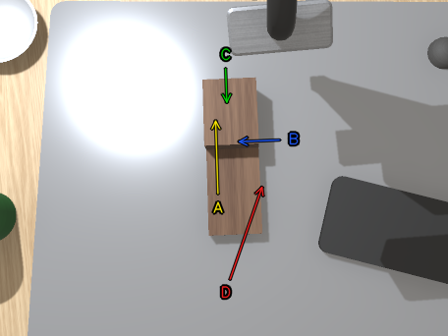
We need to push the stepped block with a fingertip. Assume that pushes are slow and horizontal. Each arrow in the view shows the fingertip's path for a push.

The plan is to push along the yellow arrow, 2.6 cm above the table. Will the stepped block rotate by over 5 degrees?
Yes.
